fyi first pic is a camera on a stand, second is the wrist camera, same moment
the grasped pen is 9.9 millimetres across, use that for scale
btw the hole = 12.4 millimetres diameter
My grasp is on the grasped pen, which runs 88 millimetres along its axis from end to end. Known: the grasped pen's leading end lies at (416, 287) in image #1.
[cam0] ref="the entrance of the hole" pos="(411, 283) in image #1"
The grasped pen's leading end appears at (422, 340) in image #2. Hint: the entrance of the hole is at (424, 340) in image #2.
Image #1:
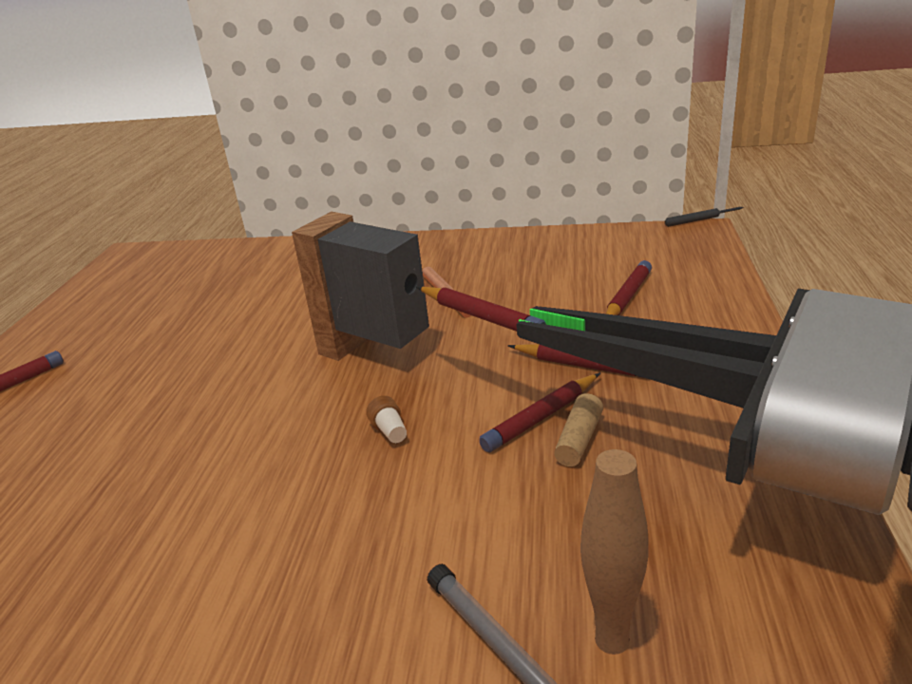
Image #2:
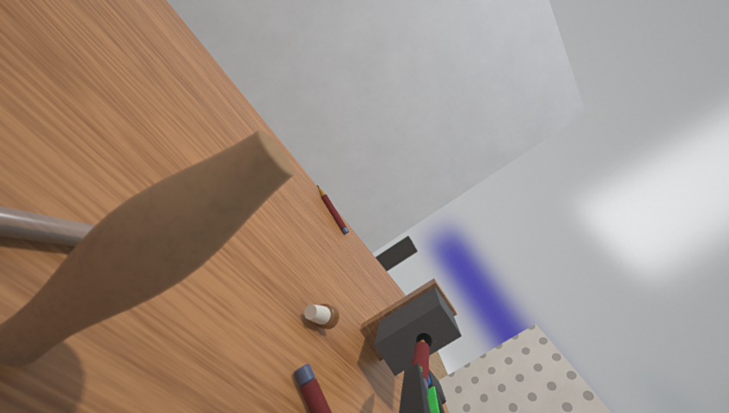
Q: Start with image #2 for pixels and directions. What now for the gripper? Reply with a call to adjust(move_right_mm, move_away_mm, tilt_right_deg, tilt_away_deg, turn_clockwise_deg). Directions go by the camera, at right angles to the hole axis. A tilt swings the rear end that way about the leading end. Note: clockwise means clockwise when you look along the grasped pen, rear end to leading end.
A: adjust(0.7, 3.3, 3, 8, 0)
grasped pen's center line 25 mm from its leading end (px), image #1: (448, 297)
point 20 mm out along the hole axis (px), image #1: (439, 290)
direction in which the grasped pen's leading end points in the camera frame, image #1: [-0.73, -0.28, 0.62]
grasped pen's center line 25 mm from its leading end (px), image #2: (421, 350)
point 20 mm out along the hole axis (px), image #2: (425, 352)
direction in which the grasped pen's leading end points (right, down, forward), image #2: [0.20, 0.11, 0.97]
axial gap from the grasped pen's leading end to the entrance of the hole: 7 mm
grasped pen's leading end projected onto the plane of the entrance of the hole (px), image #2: (422, 336)
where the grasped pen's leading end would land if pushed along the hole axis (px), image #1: (407, 284)
